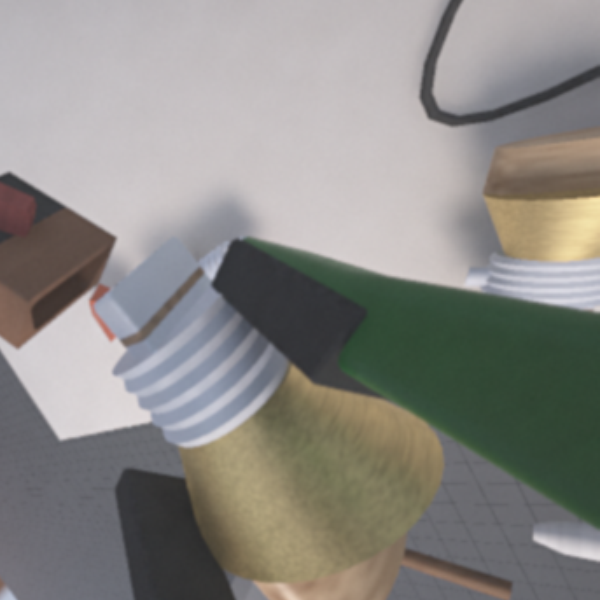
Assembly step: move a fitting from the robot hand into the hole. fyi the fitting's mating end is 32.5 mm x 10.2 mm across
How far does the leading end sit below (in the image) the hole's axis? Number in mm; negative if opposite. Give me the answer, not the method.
-10.8
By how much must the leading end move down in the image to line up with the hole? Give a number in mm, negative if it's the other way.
10.8
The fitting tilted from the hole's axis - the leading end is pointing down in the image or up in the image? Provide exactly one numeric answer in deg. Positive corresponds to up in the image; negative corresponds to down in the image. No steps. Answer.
17
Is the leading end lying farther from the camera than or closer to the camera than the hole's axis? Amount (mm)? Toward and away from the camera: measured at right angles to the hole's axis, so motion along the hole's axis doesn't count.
0.0 mm
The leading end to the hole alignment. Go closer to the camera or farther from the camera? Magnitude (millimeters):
0.0 mm
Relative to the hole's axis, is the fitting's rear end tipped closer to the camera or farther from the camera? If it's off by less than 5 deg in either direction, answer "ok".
Farther
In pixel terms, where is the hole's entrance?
(69, 290)
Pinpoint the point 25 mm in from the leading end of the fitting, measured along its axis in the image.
(197, 356)
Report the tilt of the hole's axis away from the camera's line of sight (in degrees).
73
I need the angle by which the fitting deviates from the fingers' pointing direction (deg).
71
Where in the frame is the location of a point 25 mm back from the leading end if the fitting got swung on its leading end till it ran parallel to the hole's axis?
(227, 333)
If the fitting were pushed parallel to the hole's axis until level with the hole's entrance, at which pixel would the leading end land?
(94, 250)
